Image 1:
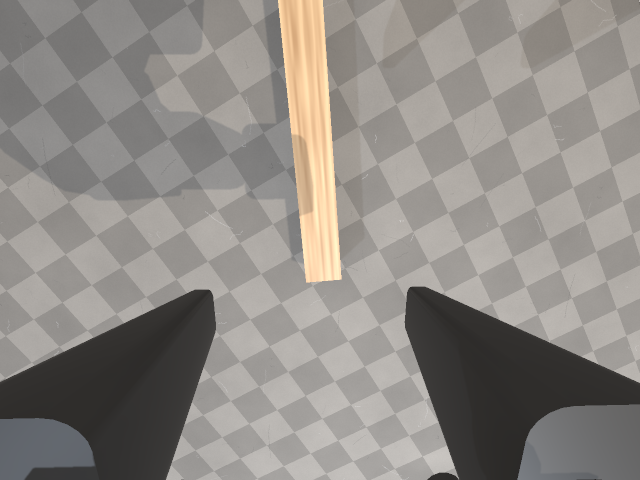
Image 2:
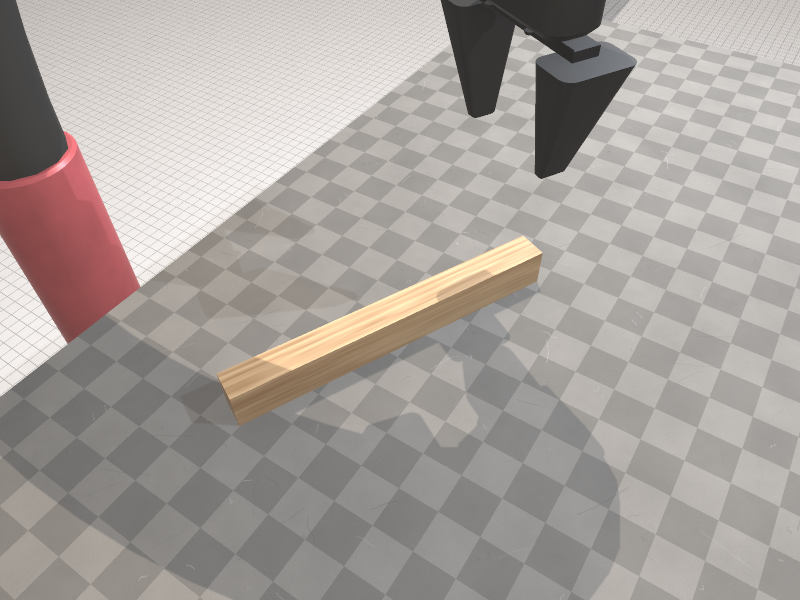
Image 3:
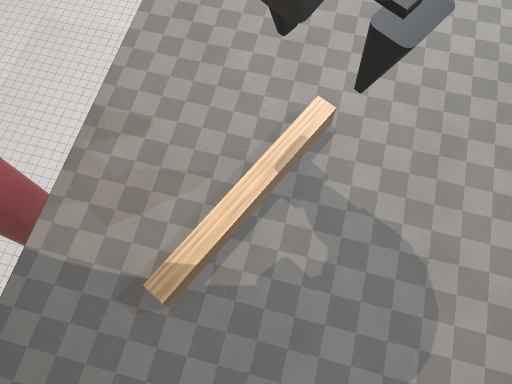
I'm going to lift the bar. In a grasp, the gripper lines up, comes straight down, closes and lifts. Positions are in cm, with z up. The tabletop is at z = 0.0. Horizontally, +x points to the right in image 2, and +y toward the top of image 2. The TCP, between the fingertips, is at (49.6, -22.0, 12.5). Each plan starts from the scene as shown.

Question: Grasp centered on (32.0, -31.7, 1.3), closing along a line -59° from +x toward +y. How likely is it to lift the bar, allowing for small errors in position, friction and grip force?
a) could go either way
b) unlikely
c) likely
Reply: b

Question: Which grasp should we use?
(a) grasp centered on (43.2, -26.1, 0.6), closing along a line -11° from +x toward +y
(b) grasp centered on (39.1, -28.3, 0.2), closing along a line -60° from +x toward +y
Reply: (b)

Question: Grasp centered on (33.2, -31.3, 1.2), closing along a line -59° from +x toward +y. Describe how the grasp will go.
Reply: It's held firmly, and lifts cleanly.

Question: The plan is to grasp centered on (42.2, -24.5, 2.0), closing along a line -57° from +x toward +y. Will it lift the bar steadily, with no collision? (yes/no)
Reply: yes

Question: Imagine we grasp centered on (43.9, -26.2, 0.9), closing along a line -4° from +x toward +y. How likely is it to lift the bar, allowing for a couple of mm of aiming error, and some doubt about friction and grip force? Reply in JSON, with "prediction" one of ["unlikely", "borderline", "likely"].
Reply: {"prediction": "unlikely"}

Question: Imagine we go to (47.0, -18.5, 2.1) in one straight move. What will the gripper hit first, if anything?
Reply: The bar
